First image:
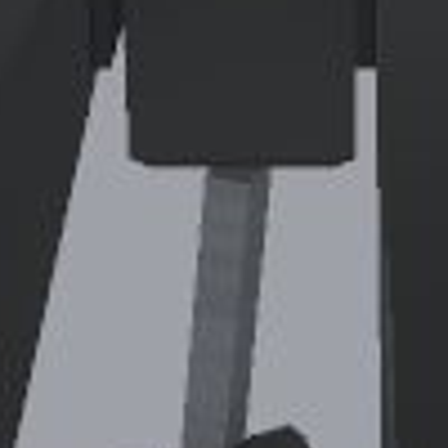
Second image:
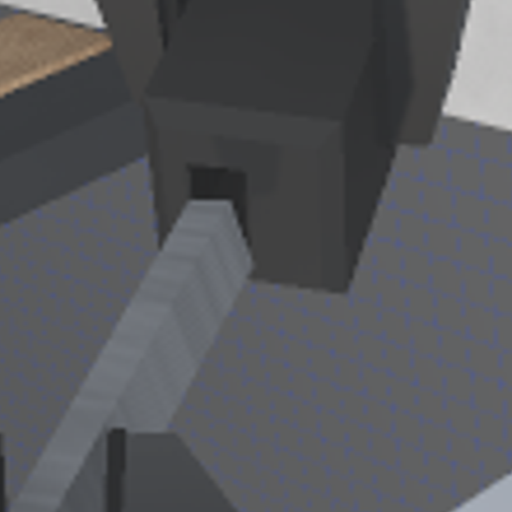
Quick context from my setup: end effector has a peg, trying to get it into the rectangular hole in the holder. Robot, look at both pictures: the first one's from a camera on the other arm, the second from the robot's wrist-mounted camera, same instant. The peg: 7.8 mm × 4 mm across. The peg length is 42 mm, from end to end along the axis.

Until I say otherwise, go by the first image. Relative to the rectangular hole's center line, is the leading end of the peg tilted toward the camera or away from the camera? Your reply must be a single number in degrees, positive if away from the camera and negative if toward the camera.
-2
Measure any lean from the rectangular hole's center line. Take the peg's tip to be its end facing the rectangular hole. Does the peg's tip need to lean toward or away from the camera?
It needs to lean away from the camera.
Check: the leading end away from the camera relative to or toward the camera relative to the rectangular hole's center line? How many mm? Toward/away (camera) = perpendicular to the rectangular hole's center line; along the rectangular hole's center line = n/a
Toward, 0.4 mm
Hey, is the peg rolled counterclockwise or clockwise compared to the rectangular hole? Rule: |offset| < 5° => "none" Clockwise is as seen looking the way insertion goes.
Counterclockwise
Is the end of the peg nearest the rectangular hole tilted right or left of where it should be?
right
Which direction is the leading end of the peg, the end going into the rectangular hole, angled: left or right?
right
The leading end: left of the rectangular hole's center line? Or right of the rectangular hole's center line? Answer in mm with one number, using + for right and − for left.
1.4
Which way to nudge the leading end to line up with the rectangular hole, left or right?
Left
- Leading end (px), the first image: [240, 159]
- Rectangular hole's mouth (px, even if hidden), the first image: [222, 121]
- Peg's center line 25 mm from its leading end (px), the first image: [217, 403]
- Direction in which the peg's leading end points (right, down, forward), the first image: [0.10, -0.94, -0.32]
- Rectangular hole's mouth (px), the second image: [217, 207]
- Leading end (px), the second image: [221, 232]
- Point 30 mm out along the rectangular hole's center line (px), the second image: [115, 446]
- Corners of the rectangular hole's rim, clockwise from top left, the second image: [187, 166], [241, 174], [246, 247], [194, 239]
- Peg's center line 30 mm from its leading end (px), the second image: [84, 479]
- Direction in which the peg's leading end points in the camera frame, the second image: [0.40, -0.69, 0.60]
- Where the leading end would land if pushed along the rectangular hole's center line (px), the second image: [232, 207]
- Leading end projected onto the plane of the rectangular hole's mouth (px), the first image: [239, 122]
